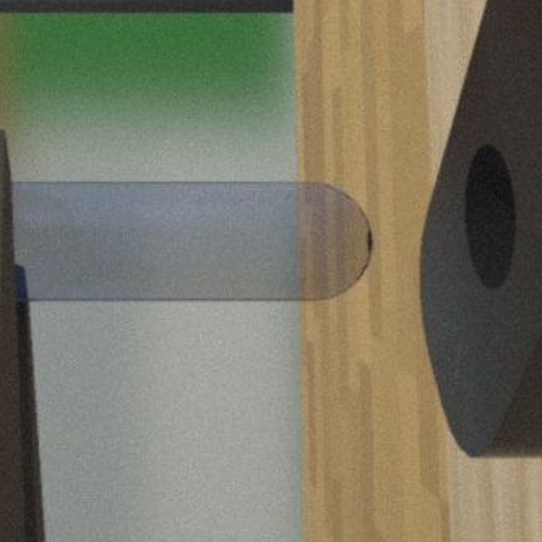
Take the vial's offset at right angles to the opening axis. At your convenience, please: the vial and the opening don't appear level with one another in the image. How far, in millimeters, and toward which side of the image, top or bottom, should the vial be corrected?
Toward the top, 3 mm
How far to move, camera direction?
3 mm toward the camera.
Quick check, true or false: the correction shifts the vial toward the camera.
True
